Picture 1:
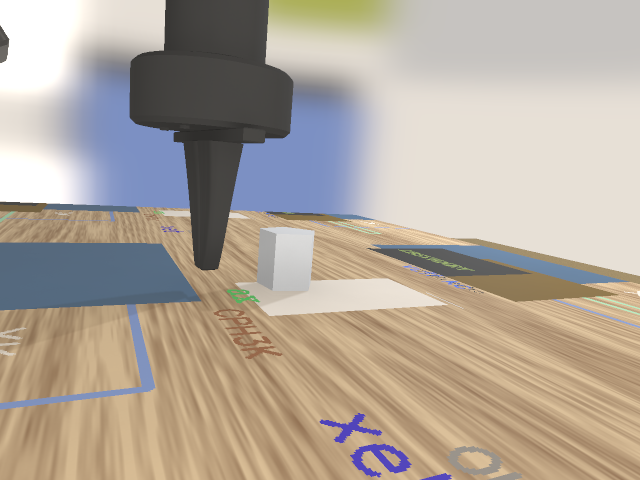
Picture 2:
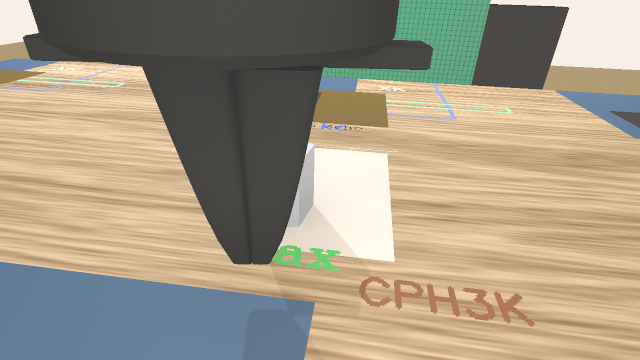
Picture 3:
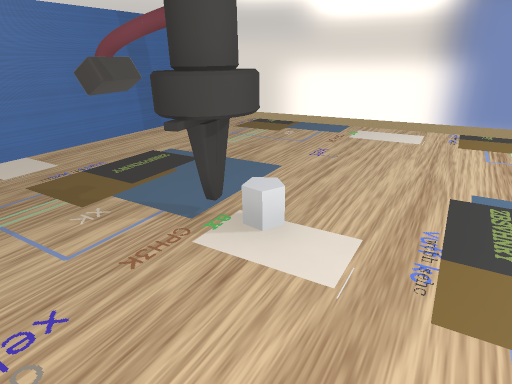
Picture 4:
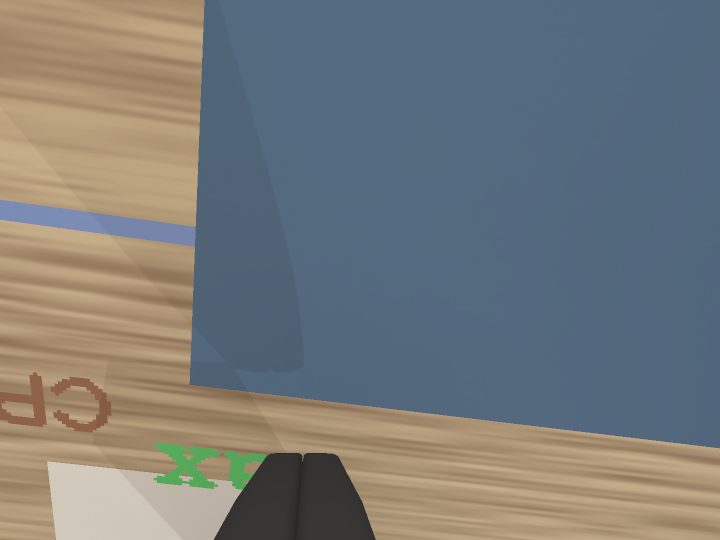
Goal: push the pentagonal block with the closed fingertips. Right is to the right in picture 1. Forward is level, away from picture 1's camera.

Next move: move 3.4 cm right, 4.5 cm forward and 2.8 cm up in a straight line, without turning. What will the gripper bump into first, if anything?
The pentagonal block
